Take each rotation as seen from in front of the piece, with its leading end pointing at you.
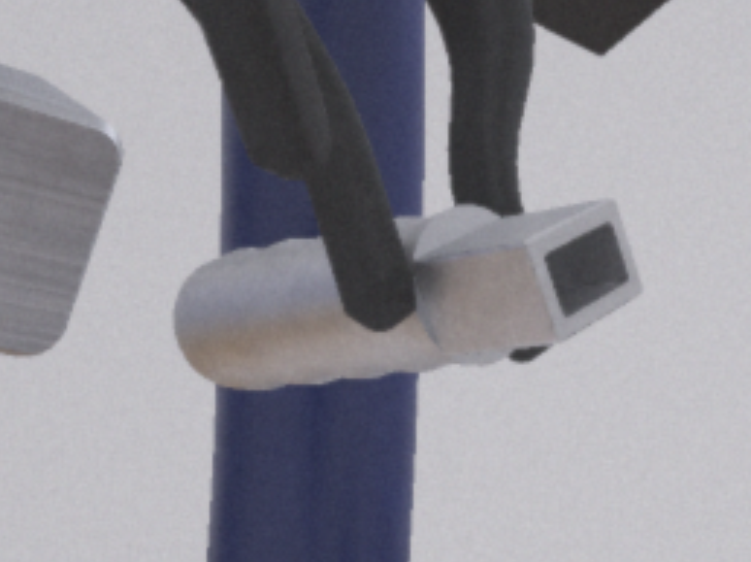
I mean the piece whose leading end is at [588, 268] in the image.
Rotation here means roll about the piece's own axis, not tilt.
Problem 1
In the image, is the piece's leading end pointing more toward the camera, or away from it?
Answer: toward

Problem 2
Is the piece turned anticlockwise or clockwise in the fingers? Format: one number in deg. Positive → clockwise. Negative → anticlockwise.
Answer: -30

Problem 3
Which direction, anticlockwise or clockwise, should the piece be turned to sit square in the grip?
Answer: clockwise
